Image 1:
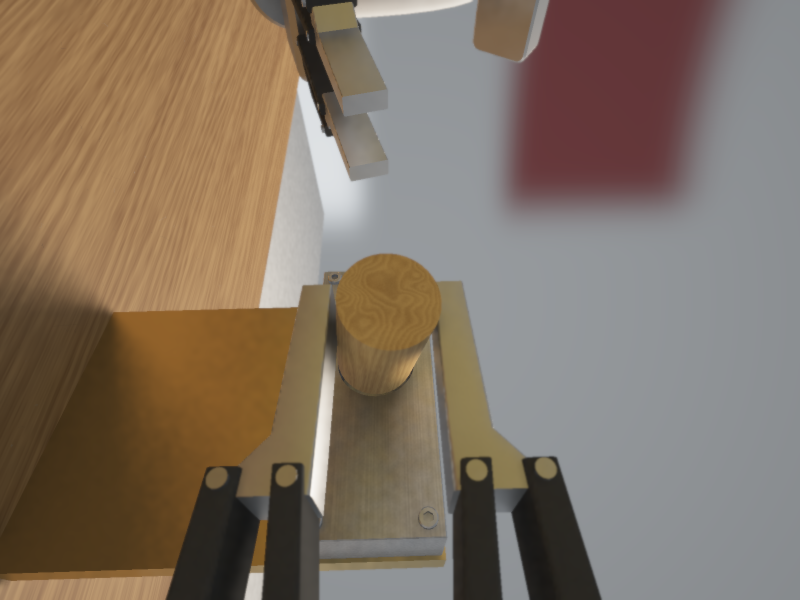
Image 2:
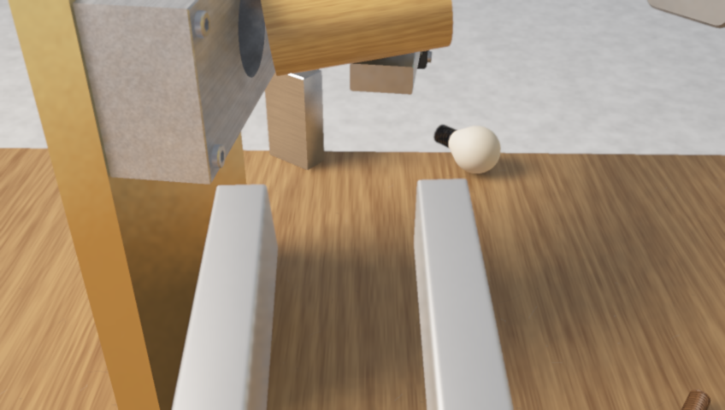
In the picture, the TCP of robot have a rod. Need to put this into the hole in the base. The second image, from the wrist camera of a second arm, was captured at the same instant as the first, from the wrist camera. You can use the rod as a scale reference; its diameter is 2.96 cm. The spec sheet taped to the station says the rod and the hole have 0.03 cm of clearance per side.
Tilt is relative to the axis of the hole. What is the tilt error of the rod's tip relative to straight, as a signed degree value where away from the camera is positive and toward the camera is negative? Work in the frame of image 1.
+16°

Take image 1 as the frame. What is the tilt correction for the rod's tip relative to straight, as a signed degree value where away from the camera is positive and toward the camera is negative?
-16°

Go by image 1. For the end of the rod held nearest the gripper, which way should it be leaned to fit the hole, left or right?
left
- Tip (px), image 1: [375, 356]
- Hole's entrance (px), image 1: [376, 361]
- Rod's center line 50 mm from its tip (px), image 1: [388, 304]
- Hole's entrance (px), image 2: [252, 26]
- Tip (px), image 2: [267, 27]
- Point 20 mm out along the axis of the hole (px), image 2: [317, 30]
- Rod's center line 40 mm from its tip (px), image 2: [397, 5]
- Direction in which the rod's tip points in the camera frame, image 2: [-0.98, 0.18, -0.06]
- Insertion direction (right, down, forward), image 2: [-0.99, -0.08, 0.09]
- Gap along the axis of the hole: 5 mm
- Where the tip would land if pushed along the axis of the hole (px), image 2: [252, 26]
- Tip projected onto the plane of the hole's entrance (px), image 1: [376, 362]

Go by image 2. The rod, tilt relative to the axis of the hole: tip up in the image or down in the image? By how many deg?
Down, 12°
